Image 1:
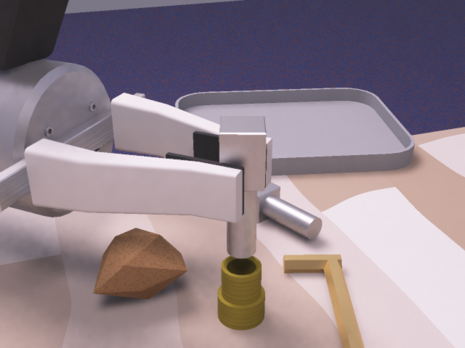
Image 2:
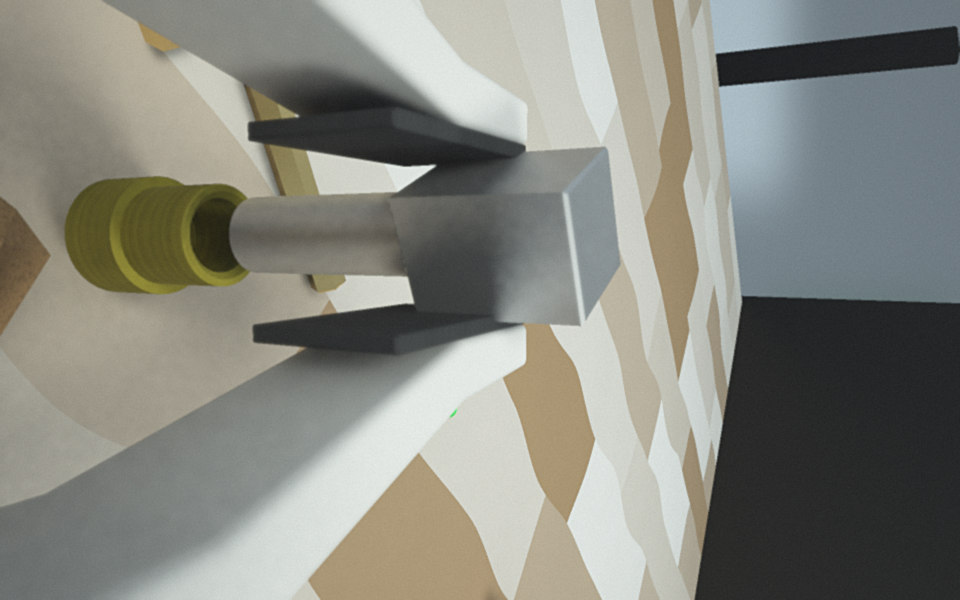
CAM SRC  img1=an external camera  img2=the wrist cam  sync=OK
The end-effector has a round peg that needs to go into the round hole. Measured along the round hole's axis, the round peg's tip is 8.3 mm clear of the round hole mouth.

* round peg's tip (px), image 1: (241, 250)
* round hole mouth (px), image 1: (241, 264)
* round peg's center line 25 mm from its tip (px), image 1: (241, 203)
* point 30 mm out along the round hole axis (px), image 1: (241, 209)
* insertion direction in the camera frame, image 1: [0.00, 0.89, 0.46]
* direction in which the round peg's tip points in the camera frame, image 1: [0.00, 0.89, 0.46]
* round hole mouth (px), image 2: (225, 235)
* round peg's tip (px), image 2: (258, 235)
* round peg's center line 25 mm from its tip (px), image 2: (372, 234)
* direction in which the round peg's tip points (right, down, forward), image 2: [-0.89, -0.04, 0.45]
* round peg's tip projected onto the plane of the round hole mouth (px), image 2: (224, 235)
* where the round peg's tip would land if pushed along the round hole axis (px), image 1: (241, 264)
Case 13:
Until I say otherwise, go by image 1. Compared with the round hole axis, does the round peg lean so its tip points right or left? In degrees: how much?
0 degrees
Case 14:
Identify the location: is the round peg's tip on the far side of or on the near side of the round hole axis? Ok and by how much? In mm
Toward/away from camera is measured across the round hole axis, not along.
0 mm
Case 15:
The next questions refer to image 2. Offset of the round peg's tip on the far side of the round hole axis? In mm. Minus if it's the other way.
0
